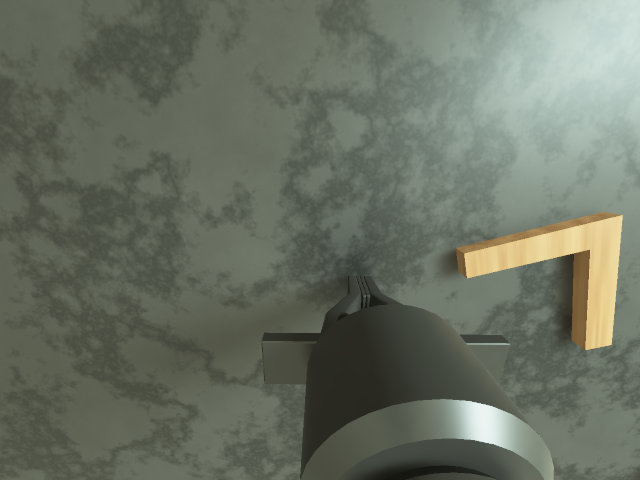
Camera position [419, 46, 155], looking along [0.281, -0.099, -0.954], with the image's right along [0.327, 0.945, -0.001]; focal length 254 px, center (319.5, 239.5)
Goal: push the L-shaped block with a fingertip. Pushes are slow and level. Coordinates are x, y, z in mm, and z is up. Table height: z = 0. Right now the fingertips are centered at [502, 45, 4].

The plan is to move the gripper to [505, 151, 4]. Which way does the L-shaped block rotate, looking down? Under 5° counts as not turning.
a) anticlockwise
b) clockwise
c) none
b

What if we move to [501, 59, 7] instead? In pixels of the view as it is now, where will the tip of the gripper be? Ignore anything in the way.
[380, 281]

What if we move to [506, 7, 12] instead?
[306, 315]

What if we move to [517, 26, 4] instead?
[339, 312]

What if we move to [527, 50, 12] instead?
[379, 322]
